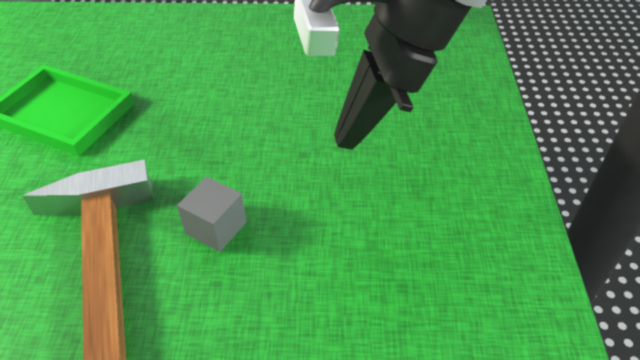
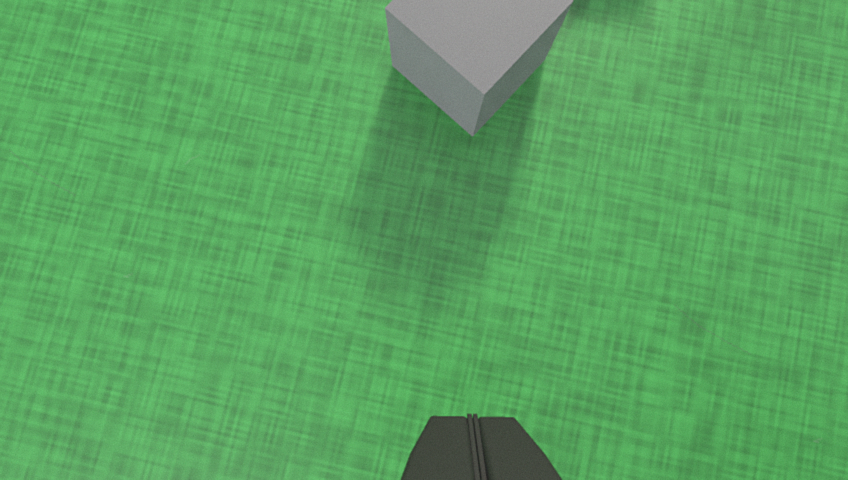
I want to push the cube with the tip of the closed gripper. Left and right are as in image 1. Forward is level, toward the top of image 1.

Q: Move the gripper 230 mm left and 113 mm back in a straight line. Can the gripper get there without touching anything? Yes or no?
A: Yes
